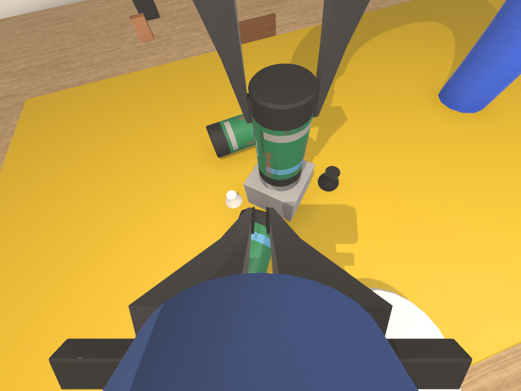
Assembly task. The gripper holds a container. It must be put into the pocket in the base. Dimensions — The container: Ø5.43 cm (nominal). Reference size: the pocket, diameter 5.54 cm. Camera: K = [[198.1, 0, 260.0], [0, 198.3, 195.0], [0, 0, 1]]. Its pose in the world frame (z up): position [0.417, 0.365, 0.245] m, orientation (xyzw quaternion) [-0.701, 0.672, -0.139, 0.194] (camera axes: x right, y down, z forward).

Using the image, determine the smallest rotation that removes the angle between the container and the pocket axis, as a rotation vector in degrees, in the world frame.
[0, 0, 0]
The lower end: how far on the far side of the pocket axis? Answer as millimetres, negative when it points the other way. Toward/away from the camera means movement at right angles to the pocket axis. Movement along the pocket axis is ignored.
+1.2
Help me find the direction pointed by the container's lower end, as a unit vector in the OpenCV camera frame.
[0.07, 0.46, 0.89]
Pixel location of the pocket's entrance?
(279, 172)
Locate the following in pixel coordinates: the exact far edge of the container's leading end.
(280, 153)
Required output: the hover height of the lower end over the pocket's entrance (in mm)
6.6
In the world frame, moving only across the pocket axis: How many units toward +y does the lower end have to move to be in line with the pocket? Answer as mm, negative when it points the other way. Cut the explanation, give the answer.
0.0
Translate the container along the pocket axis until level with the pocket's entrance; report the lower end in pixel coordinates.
(279, 172)
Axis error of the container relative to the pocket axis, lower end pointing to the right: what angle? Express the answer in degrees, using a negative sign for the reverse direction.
0
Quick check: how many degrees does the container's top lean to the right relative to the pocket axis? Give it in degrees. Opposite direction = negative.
0
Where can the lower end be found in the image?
(279, 169)
